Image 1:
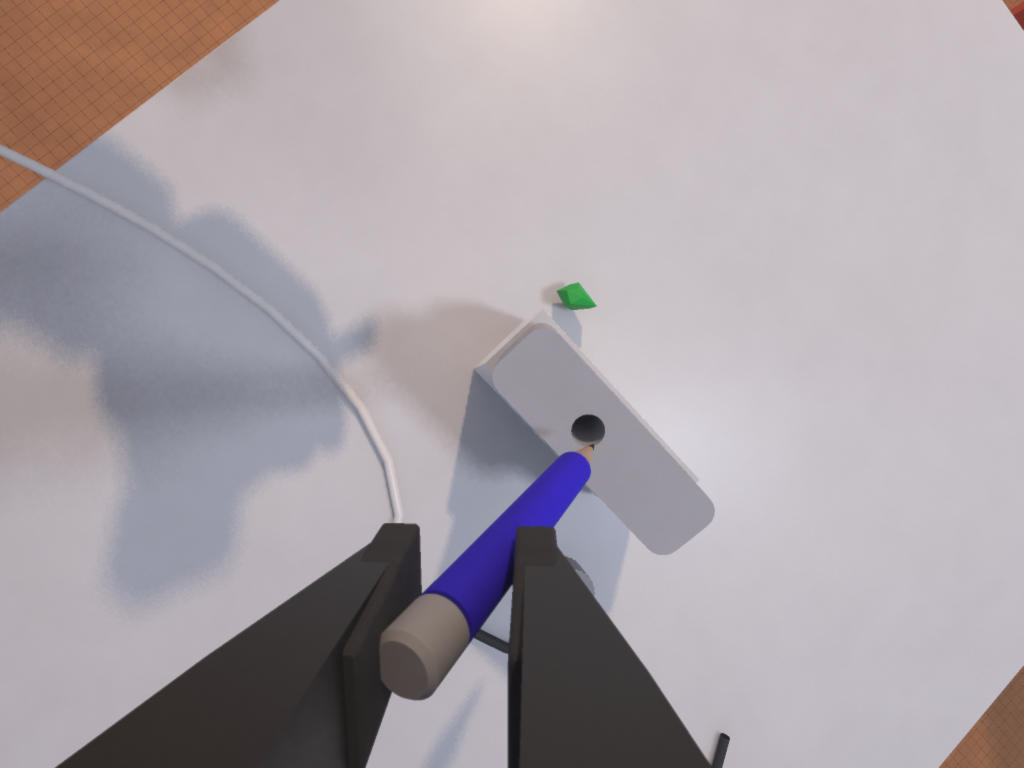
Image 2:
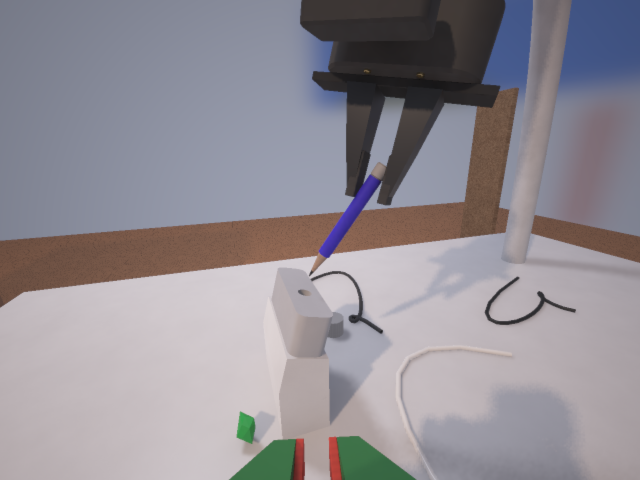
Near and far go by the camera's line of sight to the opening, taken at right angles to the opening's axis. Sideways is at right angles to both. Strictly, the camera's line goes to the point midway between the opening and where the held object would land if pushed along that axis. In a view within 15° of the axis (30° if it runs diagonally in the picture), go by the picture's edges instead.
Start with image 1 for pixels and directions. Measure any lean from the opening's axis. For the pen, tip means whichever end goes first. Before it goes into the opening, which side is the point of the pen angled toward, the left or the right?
It's angled toward the right.
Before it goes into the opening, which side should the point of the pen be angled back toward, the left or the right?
It should be angled back toward the left.
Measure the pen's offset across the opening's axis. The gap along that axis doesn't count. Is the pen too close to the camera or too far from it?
Too far
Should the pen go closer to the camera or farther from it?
Closer
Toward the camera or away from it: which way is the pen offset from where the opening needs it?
Away
